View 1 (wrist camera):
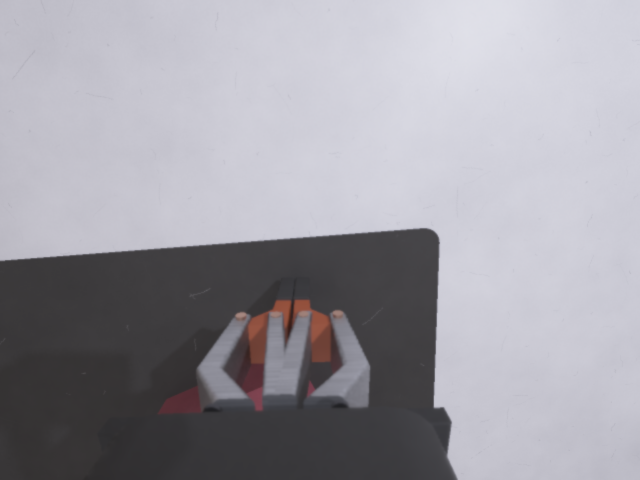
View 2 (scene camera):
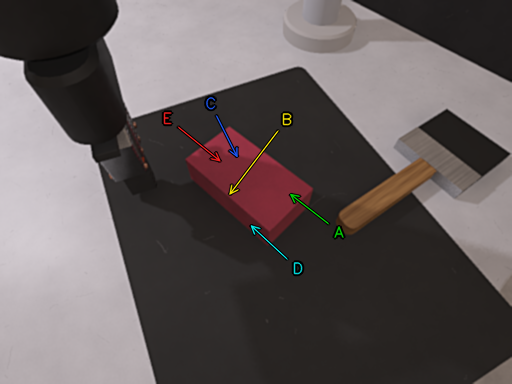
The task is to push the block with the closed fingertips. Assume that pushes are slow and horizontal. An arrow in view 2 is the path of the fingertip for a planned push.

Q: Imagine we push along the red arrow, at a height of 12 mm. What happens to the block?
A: It slides along with almost no turn.
